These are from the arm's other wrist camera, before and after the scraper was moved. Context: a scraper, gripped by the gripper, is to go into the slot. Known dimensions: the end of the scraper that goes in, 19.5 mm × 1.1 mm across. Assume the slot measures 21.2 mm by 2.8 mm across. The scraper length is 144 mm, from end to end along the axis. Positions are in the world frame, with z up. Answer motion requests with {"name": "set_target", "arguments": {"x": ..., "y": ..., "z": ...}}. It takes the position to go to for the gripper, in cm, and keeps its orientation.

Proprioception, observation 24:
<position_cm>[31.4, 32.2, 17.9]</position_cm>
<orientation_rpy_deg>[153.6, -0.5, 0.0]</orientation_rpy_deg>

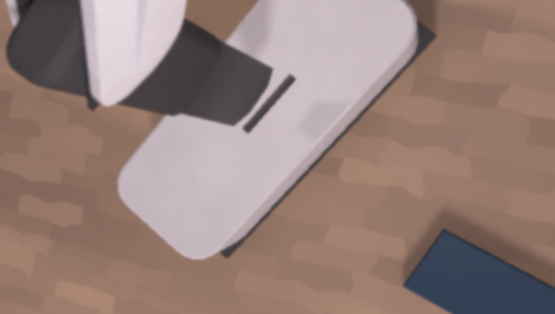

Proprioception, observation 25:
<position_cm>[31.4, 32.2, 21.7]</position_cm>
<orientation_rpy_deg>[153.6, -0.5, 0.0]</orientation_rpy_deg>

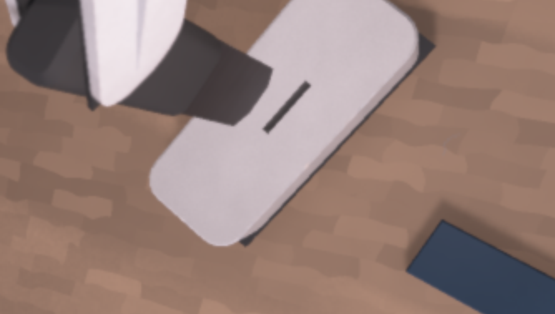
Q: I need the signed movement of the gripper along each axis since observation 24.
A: [0.0, 0.0, 3.8]
